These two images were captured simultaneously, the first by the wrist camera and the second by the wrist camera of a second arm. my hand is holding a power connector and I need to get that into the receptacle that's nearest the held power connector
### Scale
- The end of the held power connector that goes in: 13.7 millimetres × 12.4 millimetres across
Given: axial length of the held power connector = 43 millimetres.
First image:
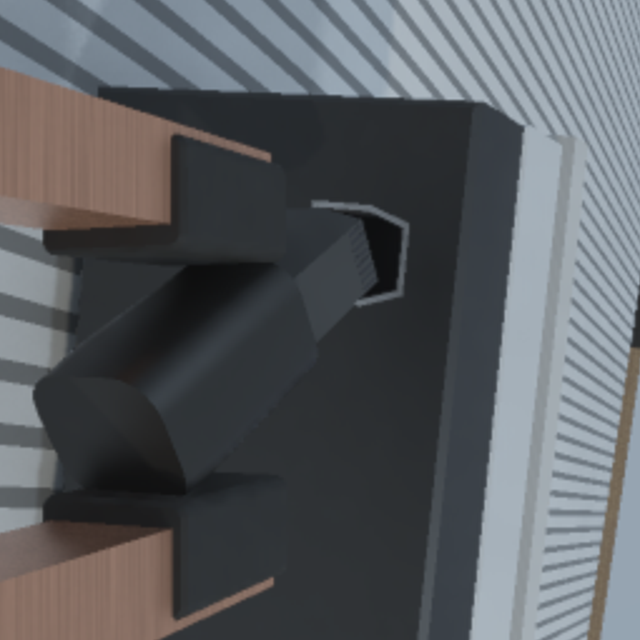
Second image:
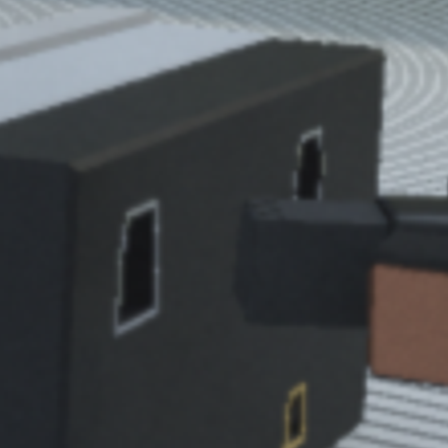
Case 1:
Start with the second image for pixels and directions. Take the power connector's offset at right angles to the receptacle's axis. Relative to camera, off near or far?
Near

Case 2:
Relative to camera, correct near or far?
Far

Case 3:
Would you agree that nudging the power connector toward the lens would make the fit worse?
Yes

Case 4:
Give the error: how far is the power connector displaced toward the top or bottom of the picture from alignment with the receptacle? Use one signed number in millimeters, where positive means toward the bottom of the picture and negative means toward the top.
-3 mm

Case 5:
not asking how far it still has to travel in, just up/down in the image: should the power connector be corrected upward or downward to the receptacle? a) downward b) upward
a

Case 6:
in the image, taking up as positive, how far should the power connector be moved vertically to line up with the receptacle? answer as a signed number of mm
-3 mm

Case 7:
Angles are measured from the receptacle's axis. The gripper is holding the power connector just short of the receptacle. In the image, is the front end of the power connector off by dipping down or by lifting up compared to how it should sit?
down

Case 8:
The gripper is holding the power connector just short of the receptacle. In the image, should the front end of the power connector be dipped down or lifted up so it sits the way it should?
up

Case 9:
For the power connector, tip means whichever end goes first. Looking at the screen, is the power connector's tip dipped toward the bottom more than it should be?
Yes

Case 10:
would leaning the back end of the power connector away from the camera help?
no

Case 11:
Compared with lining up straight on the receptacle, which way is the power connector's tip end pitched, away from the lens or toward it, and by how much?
Toward the lens, 28°

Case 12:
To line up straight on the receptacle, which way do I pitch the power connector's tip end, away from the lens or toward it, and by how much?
Away from the lens, 28°
